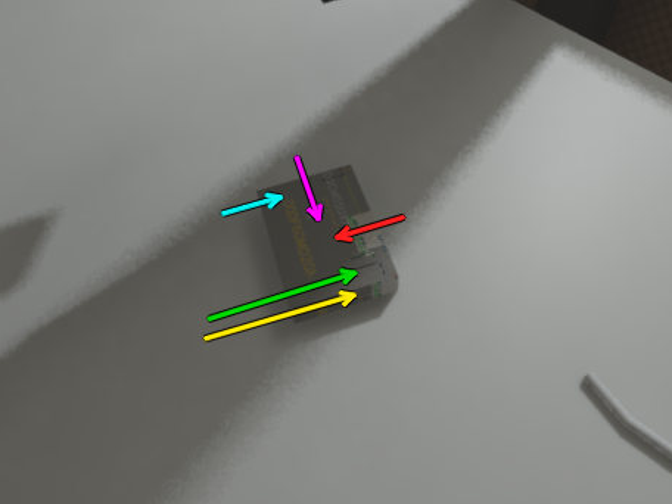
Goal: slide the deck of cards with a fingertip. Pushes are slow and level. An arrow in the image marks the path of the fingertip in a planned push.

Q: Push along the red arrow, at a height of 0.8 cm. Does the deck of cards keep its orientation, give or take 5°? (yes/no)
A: yes
